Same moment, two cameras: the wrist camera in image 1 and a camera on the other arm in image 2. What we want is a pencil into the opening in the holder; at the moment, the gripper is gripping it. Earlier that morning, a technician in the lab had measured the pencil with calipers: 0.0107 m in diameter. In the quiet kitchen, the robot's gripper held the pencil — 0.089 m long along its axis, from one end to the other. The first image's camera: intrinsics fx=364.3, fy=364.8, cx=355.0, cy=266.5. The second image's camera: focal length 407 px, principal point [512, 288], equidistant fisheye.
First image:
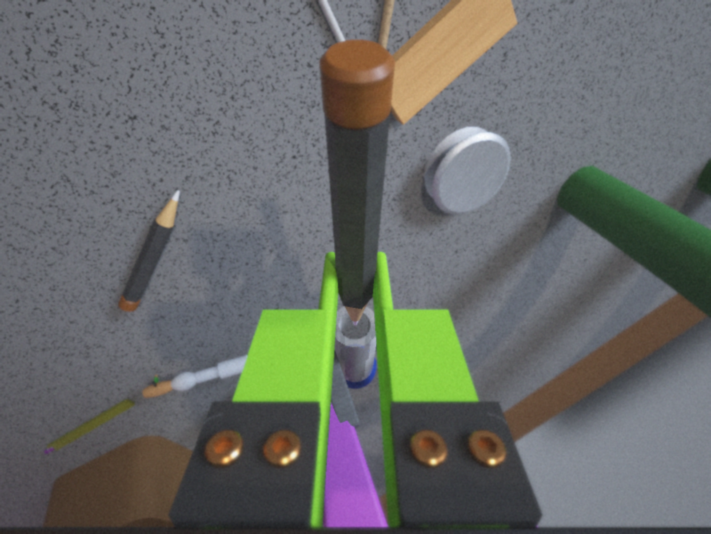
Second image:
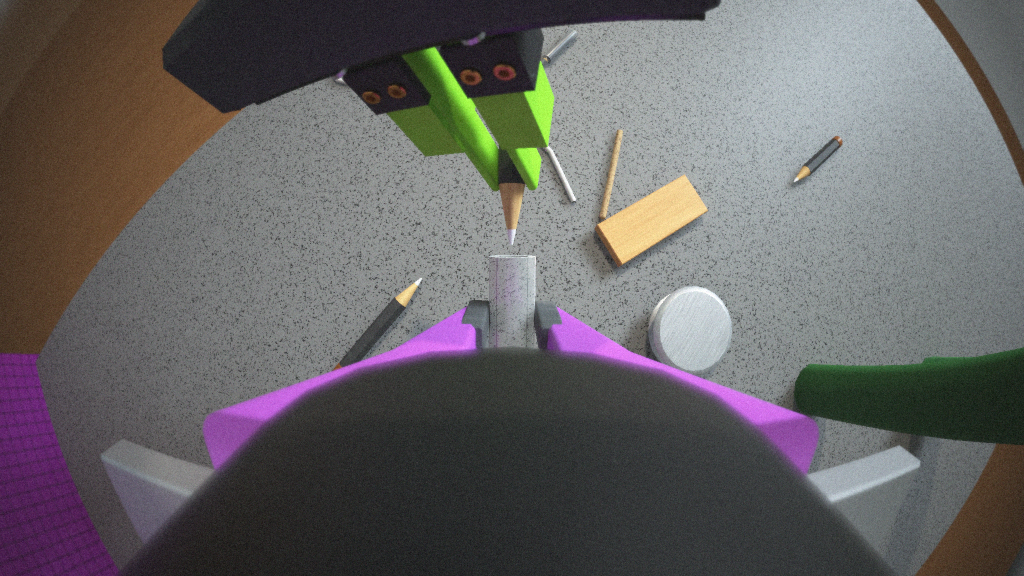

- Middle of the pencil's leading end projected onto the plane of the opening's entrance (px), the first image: [355, 329]
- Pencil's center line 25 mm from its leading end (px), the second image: [512, 173]
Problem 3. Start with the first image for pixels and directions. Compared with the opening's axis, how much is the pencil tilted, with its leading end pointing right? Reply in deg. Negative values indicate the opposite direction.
0
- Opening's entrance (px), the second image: [512, 256]
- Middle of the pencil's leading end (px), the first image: [355, 324]
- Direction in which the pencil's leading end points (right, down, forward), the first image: [0.00, 0.55, 0.83]
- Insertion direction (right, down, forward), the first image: [0.00, 0.55, 0.84]
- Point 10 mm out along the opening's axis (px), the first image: [354, 312]
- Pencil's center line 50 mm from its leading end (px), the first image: [355, 230]
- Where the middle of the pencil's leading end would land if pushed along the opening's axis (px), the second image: [511, 256]
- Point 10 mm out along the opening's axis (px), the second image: [512, 227]
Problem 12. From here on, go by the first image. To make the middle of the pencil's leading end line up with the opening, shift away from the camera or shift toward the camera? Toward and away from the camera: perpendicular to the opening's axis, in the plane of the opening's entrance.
Away
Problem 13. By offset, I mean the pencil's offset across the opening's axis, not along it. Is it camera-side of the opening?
Yes.
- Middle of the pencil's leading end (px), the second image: [511, 244]
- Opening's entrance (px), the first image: [354, 324]
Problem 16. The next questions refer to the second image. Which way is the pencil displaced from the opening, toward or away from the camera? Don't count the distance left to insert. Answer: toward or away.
toward
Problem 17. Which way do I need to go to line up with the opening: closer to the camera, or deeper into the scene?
Deeper into the scene.
